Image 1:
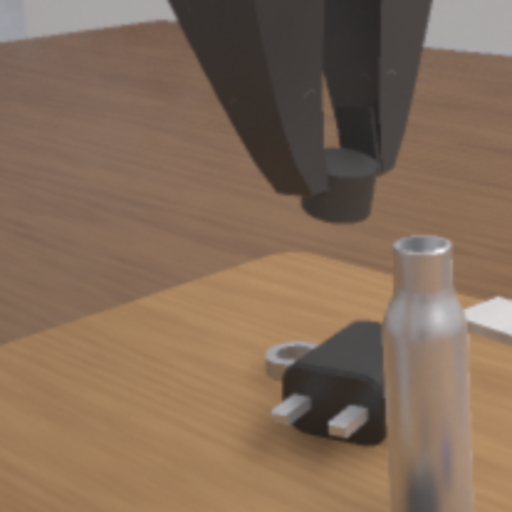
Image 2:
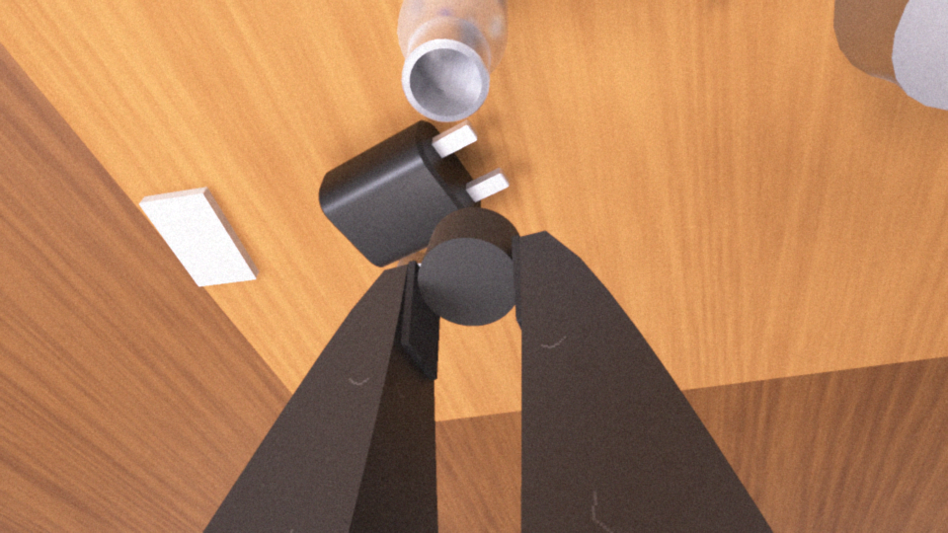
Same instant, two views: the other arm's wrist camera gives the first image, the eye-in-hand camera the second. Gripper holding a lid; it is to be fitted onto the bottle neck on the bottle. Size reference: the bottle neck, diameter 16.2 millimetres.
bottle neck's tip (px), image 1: (421, 244)
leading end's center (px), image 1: (335, 208)
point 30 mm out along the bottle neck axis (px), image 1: (417, 136)
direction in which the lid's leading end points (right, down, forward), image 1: [-0.14, 0.92, 0.36]
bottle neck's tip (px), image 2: (445, 83)
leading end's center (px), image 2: (476, 249)
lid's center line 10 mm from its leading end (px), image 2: (471, 271)
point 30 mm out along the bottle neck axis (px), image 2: (431, 177)
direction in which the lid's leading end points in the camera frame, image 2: [0.11, -0.49, 0.86]
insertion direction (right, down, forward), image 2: [0.03, -0.68, 0.73]
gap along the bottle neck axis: 2.6 mm
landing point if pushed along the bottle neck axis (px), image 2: (477, 241)
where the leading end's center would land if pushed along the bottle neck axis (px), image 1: (336, 217)
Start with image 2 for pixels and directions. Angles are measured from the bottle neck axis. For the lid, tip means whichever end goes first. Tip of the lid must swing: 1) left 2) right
1
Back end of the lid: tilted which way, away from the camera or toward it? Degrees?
Toward the camera, 13.0°
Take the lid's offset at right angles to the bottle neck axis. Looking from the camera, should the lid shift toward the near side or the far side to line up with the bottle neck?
Near side
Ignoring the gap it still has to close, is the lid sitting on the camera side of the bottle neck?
No
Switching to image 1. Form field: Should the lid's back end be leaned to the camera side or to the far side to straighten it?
The back end should be leaned 9.6° to the far side.
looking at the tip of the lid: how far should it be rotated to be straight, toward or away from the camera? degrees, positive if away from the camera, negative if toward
-9.6°
